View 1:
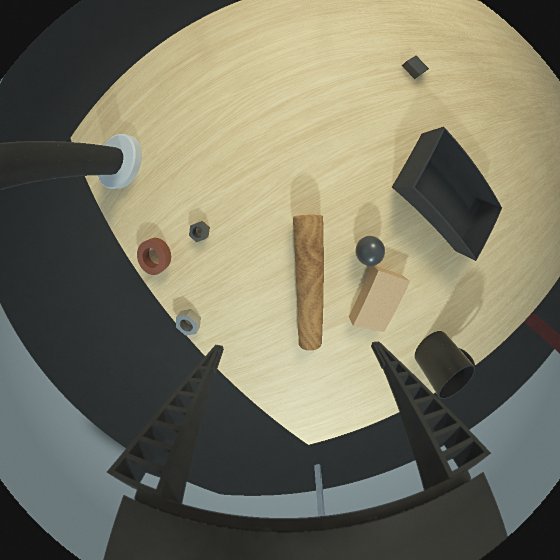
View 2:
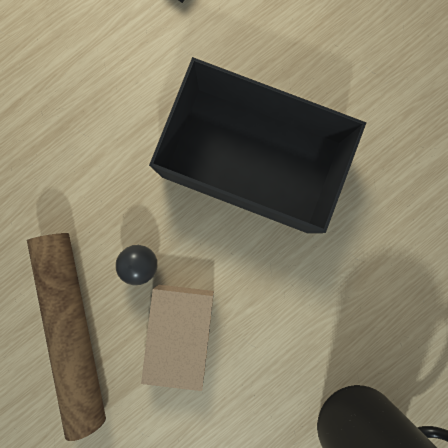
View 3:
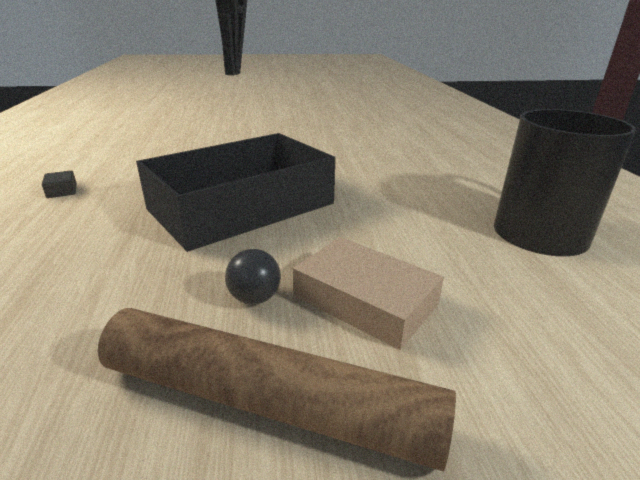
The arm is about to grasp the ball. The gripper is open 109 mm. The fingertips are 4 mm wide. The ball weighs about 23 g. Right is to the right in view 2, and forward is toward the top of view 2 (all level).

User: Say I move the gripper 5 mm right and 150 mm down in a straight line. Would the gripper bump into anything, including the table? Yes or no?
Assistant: No
